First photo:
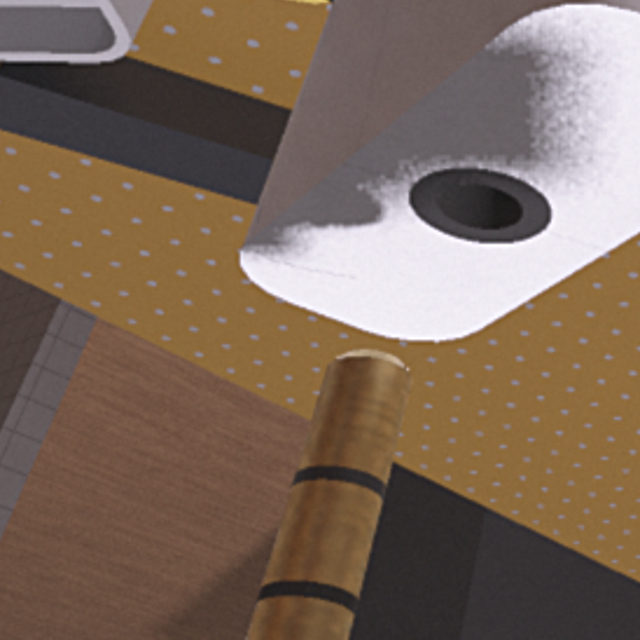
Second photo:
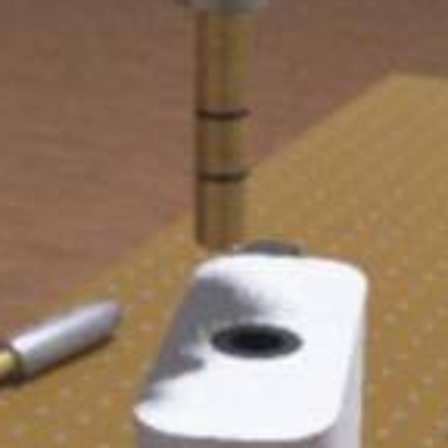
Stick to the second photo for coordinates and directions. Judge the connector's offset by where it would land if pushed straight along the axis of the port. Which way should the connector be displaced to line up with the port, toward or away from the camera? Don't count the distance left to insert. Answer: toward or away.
away
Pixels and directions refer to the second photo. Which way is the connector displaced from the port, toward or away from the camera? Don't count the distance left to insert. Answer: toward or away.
toward
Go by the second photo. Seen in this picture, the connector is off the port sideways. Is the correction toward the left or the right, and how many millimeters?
Toward the right, 4 mm
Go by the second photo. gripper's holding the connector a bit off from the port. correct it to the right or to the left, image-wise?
to the right
